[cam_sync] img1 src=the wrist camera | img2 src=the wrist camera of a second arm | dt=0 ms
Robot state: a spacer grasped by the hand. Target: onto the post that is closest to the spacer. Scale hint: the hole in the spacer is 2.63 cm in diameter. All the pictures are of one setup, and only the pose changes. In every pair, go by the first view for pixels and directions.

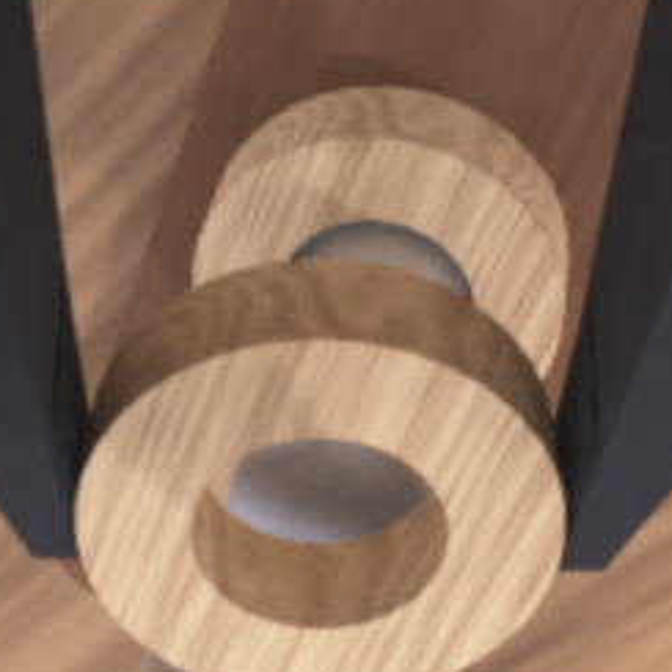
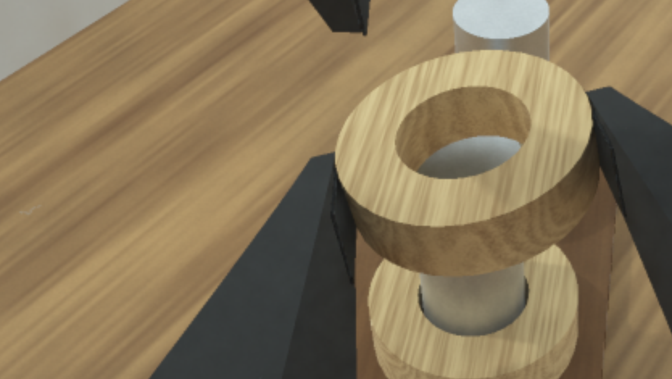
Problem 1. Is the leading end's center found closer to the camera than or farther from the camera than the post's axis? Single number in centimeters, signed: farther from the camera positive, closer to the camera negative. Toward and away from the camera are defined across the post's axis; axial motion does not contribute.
-1.5
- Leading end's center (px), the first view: [320, 453]
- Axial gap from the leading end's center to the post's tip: 0.6 cm

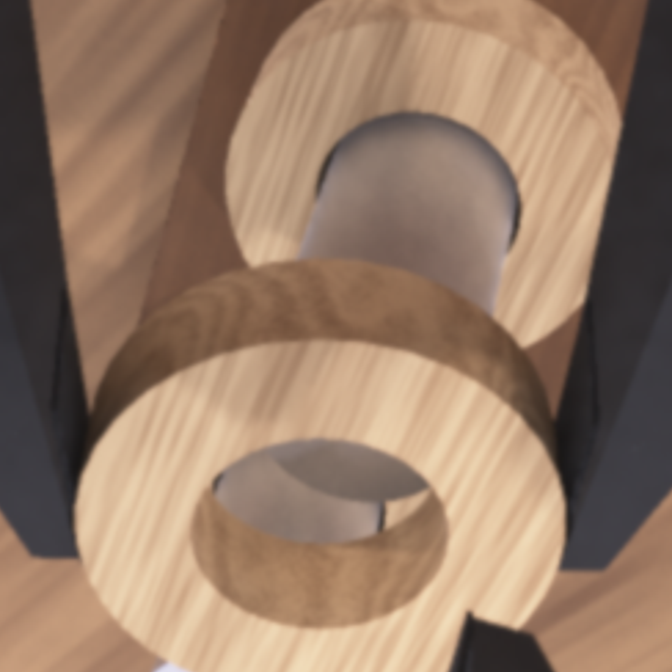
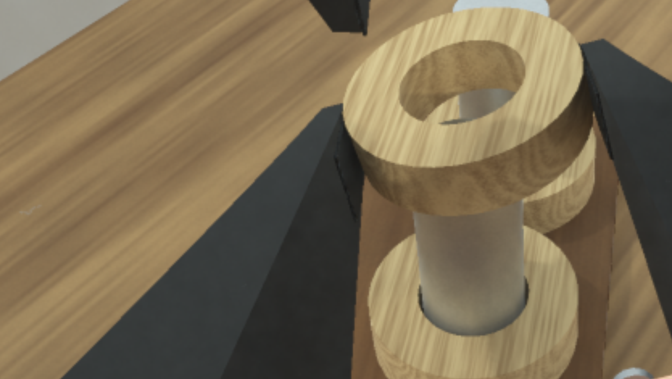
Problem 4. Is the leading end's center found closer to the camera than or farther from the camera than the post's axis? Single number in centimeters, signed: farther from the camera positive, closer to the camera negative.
0.1
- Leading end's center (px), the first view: [320, 453]
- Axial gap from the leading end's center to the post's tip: 0.6 cm
